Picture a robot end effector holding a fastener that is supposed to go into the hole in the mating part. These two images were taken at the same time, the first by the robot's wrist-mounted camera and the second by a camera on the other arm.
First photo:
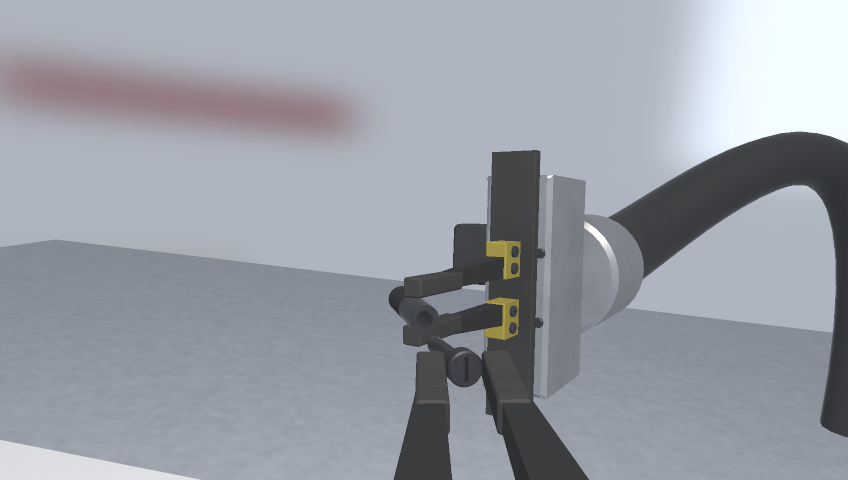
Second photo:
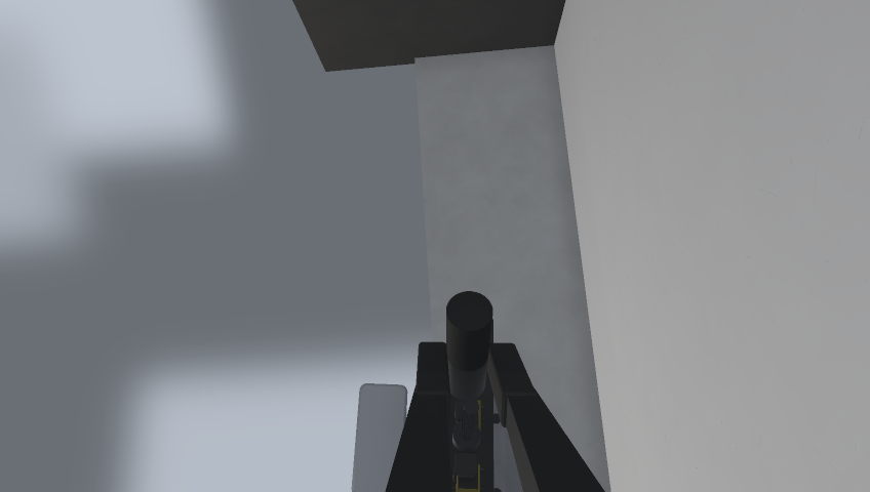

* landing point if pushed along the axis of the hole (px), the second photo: (473, 373)

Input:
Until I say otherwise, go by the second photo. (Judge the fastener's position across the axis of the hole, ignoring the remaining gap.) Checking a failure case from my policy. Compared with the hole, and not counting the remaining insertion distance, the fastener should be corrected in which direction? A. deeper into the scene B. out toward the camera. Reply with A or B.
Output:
B

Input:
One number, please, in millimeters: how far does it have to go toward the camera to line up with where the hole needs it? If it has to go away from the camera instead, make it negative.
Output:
+2.8 mm
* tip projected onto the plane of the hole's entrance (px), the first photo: (416, 326)
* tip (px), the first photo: (434, 343)
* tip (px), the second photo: (471, 405)
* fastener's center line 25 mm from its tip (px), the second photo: (466, 436)
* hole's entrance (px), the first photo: (424, 319)

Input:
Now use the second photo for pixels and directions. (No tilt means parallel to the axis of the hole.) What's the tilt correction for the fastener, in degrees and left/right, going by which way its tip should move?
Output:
2° left
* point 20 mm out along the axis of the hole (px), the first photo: (441, 334)
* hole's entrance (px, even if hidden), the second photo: (466, 382)
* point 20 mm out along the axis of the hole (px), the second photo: (464, 411)

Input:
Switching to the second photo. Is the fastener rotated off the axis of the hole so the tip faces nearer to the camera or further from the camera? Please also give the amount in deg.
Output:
further, 1 deg

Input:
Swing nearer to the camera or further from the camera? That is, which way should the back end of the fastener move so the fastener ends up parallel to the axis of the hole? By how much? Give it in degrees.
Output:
further, 1 deg
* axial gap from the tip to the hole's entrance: 22.2 mm
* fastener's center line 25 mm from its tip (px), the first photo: (462, 366)
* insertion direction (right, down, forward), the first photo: [-0.25, -0.09, 0.96]

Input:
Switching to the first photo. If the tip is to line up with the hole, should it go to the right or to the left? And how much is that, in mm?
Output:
right, 2.7 mm

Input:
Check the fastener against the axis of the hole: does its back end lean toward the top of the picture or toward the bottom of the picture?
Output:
up

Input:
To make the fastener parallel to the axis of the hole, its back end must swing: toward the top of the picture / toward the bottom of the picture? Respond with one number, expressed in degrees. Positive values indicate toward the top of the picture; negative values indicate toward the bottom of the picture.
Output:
-2
